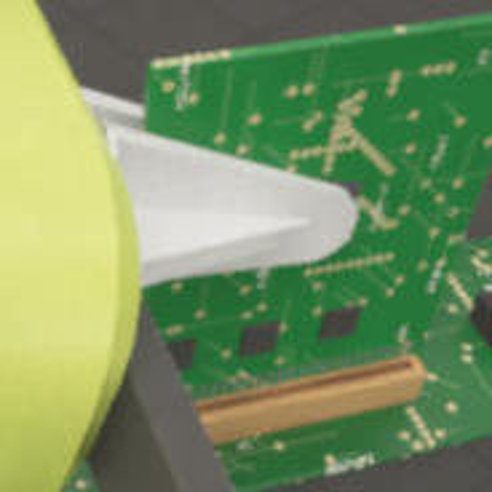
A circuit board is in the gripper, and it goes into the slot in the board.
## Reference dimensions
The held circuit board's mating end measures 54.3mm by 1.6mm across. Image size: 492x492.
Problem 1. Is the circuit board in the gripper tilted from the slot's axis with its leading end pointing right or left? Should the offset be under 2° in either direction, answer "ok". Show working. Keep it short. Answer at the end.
Leading end at (272, 382)
50 mm back along its center line: (333, 130)
If it were straight, that would be at (335, 130)
The difference has a component of 1.1 px left
At about 7.56 px/mm, that's 1.1 / 7.56 = 0.1 mm
Its top leans asin(0.1 / 50) = 0° that way
Final answer: ok
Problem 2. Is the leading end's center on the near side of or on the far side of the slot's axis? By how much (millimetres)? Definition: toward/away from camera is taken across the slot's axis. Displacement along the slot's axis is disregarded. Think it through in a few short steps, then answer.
Leading end at (272, 382), slot at (269, 394)
Gap along the axis ≈ 3.0 mm
Pushed straight in, it lands at (269, 394)
Its miss has a component of 0.1 px to the far side
Scale that way ≈ 4.34 px/mm
Offset = 0.1 / 4.34 = 0.0 mm
Final answer: 0.0 mm
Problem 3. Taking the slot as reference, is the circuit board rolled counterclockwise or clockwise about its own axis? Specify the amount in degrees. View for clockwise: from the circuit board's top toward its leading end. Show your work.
Across its leading end, its midline runs from (123, 414) to (412, 352)
Matched to the slot, that would run from (123, 414) to (412, 352)
So it's rolled about 0°
Final answer: 0°
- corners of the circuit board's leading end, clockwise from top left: (121, 410), (410, 349), (415, 355), (124, 418)
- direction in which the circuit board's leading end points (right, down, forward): [-0.05, 0.61, 0.79]
